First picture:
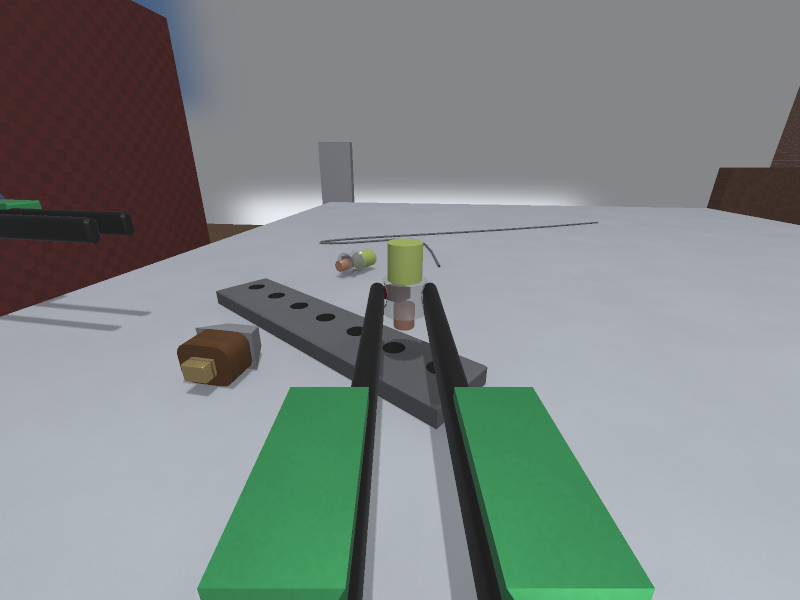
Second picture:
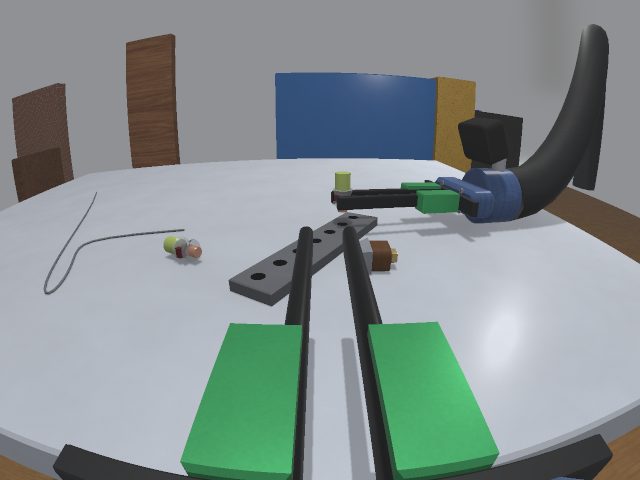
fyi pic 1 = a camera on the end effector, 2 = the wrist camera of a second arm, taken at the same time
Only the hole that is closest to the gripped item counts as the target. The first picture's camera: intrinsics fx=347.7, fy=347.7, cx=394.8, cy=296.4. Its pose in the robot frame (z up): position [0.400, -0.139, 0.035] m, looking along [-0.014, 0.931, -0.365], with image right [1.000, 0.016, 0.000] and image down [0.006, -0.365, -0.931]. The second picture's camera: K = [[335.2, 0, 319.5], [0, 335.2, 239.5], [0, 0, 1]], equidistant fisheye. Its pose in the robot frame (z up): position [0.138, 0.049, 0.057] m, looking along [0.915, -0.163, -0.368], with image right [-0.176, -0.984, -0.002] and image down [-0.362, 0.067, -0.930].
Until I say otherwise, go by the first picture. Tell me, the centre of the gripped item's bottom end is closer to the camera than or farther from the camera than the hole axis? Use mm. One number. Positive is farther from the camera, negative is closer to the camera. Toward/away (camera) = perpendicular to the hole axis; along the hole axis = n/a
-1.0
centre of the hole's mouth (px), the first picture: (393, 347)
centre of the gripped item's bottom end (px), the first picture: (404, 326)
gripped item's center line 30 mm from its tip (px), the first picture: (405, 250)
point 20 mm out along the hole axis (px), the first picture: (393, 301)
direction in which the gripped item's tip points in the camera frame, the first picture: [0.00, 0.93, 0.36]
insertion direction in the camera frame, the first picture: [0.00, 0.93, 0.37]
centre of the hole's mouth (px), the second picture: (342, 224)
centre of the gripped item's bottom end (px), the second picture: (342, 211)
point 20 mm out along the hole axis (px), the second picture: (342, 201)
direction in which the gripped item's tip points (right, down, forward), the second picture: [0.01, 0.93, 0.36]
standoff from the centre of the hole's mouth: 10.0 mm
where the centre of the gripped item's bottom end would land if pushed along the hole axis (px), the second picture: (342, 222)
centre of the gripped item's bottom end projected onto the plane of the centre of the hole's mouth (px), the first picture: (403, 348)
